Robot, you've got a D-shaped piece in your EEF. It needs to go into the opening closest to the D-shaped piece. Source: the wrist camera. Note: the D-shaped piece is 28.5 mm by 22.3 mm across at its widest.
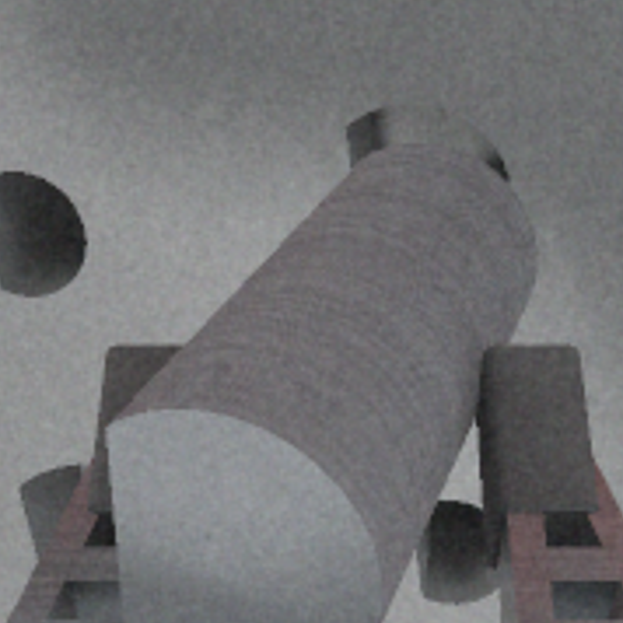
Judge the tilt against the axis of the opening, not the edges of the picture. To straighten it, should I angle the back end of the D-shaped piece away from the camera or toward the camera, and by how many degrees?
Toward the camera, 2.2 degrees

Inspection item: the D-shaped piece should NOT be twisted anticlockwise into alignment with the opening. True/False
False

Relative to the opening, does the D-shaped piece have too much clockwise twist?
Yes.

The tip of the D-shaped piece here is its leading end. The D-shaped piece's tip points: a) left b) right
b

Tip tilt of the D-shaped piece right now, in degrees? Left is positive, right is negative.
-8.2°

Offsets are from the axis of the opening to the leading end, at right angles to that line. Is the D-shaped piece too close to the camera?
Yes.

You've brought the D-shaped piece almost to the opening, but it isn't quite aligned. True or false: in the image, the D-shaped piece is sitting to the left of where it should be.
False

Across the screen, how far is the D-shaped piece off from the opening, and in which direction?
3 mm to the right
